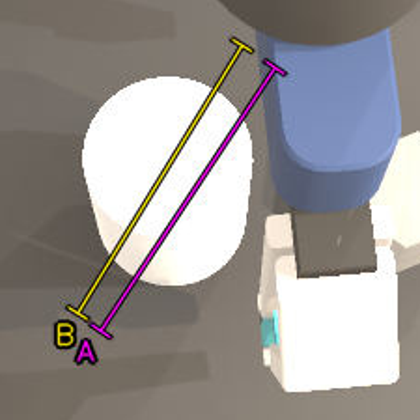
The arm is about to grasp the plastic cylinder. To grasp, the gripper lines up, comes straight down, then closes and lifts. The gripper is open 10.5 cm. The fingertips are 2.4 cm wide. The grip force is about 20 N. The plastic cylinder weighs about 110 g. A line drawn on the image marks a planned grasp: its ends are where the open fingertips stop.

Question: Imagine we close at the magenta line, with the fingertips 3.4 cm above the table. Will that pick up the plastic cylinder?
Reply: Yes.
